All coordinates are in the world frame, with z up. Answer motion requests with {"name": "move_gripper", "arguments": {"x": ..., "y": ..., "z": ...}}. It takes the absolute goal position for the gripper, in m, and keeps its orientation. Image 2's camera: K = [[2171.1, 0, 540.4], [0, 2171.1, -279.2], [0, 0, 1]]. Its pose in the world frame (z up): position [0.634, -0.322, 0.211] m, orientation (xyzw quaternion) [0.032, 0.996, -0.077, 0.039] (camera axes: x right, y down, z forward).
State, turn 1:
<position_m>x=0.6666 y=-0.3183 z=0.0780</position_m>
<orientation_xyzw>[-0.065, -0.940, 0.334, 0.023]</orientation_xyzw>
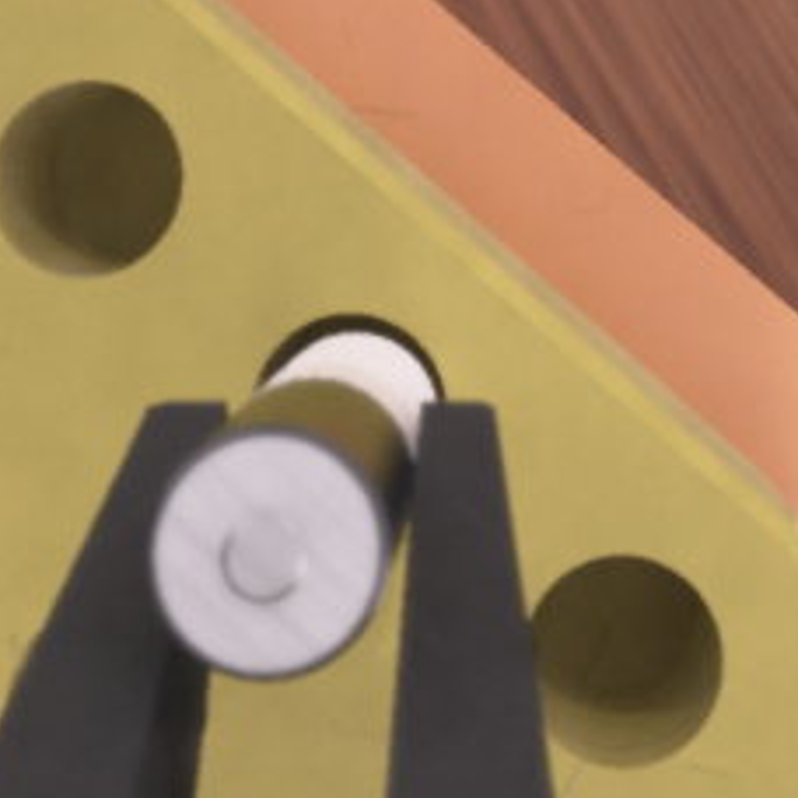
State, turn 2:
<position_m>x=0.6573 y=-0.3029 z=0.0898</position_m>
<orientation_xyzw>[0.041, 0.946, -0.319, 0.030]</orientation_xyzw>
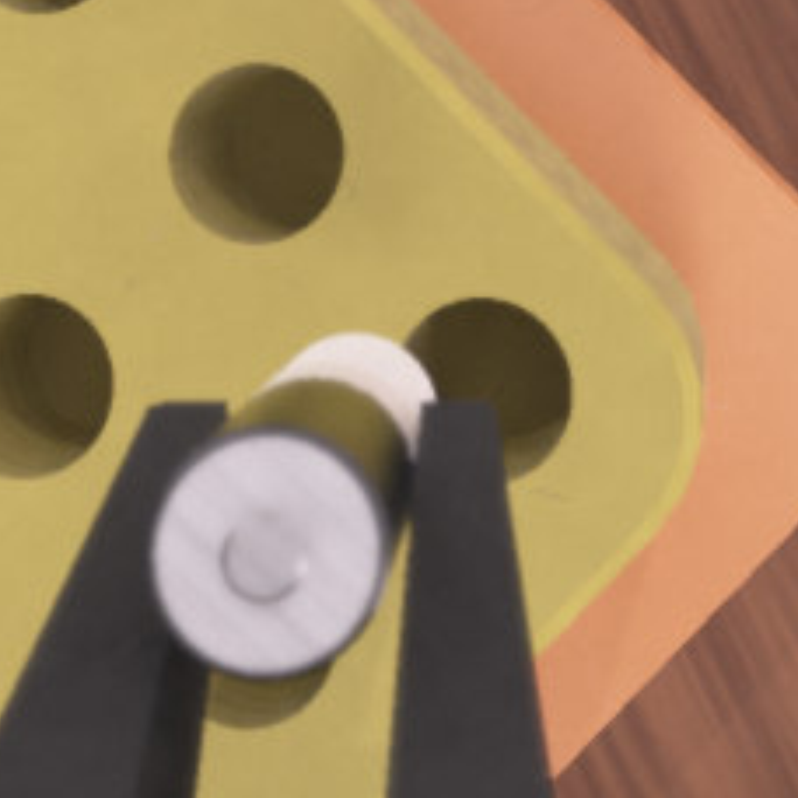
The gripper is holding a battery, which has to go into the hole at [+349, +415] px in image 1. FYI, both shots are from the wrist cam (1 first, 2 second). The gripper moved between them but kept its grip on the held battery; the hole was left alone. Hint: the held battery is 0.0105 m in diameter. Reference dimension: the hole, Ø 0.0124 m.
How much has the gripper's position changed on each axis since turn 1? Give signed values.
x=-0.0093 y=0.0154 z=0.0118

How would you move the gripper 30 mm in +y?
{"name": "move_gripper", "arguments": {"x": 0.6573, "y": -0.2729, "z": 0.0898}}

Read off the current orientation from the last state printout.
[0.041, 0.946, -0.319, 0.030]
